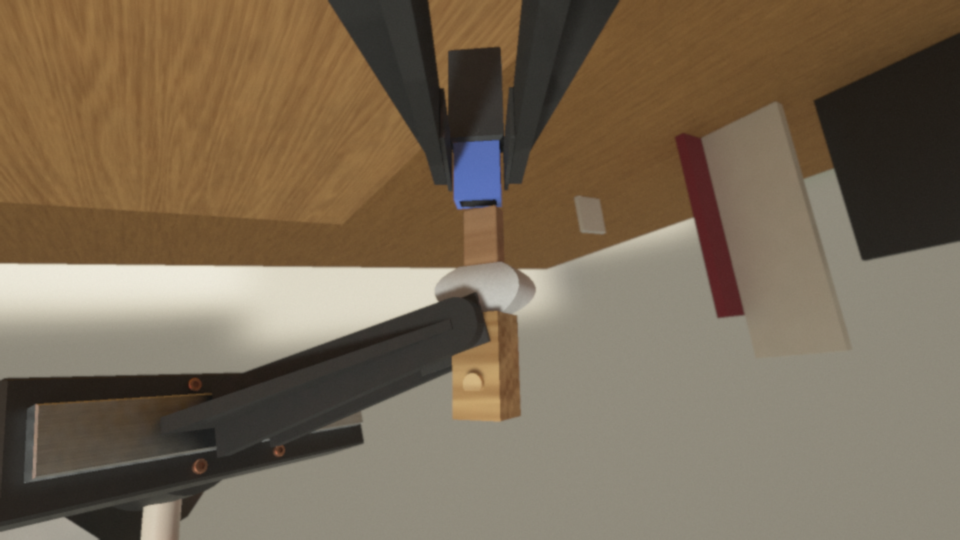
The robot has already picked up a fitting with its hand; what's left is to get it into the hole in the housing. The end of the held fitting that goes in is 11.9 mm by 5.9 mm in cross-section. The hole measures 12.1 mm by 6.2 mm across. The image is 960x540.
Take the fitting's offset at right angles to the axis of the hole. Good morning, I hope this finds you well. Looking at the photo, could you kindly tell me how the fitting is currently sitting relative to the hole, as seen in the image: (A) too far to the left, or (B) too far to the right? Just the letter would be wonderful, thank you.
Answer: B
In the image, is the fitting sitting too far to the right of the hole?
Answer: Yes
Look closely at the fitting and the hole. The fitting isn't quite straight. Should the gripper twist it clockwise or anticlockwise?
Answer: clockwise
